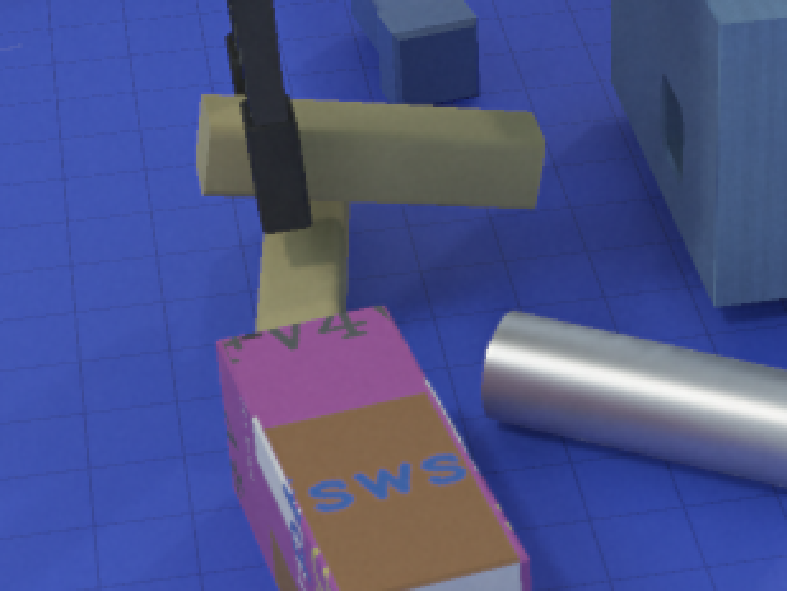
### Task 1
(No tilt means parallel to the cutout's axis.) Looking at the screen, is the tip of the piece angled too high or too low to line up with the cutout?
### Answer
Too low

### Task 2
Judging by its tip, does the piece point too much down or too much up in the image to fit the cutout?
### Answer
down

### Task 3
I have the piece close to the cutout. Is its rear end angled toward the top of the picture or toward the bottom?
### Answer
Top

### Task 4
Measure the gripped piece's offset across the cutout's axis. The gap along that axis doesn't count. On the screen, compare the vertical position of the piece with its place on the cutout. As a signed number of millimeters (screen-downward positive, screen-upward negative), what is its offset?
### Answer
+2 mm

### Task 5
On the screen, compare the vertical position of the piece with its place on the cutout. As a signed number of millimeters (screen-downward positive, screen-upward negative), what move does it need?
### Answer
-2 mm

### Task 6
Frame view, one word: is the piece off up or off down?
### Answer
down

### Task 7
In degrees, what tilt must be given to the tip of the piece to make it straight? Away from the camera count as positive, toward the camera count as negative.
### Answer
-5.8°

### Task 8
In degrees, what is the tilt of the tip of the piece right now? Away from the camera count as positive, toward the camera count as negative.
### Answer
+5.8°

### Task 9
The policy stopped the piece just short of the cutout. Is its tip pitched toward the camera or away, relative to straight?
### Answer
Its tip is pitched away from the camera.
